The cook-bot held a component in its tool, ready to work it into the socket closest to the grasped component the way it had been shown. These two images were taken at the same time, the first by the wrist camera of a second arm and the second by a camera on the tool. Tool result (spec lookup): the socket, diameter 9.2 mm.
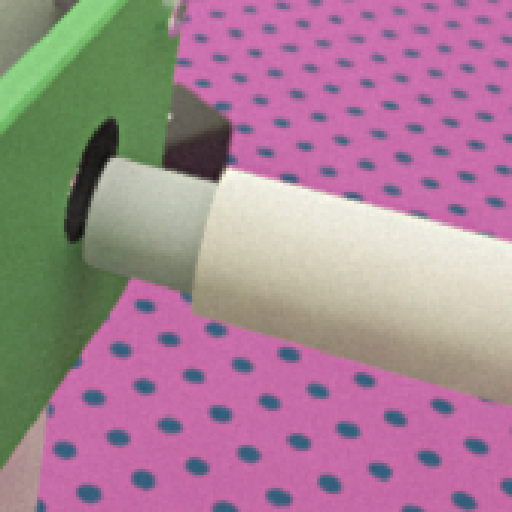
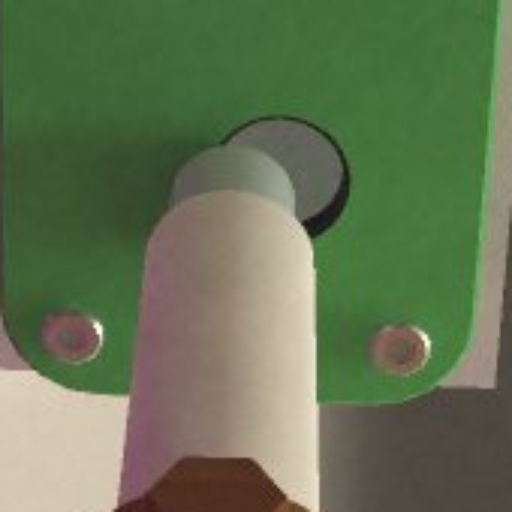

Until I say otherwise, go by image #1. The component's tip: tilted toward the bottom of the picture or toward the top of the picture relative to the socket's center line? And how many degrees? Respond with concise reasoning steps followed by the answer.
Tip at [100, 210]
30 mm back along its center line: [495, 320]
If it were straight, that would be at [488, 349]
The difference has a component of 30.1 px toward the top of the picture
At about 14.13 px/mm, that's 30.1 / 14.13 = 2.1 mm
Its tail end leans asin(2.1 / 30) = 4° that way, so its tip points toward the bottom of the picture
=> down, 4°

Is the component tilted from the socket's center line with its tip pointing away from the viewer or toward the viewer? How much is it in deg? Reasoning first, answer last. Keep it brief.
If it were straight, the component would be seen about 75° from end-on
It's seen about 79° from end-on
Its tail end leans 79 - 75 = 4° away from the viewer, so its tip points toward the viewer
=> toward, 4°

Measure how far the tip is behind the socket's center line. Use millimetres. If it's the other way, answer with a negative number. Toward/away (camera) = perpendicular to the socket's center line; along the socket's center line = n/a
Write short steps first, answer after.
Image #1: tip at [100, 210], socket at [92, 180]
Image #2: tip at [232, 196], socket at [278, 182]
Let g be the gap along the axis, d the offset away from image #1's camera, and s the offset downward in image #1
s ≈ 2.0 mm
In image #1 it looks 1.3 mm out along the axis: 0.96 g + 0.27 d = 1.3
In image #2 it looks -3.2 mm across the axis (right is positive): -0.62 d - 0.79 s = -3.2
Solving: g = 0.6 mm, d = 2.6 mm
=> +2.6

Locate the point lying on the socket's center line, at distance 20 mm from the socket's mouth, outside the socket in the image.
[347, 269]

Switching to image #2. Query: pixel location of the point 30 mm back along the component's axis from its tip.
[220, 456]

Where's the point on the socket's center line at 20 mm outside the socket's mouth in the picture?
[276, 311]

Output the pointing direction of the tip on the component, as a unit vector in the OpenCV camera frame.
[-0.01, -0.47, 0.88]

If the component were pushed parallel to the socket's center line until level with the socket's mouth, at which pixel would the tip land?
[232, 193]

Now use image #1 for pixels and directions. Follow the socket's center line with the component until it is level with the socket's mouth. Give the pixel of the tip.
[93, 207]
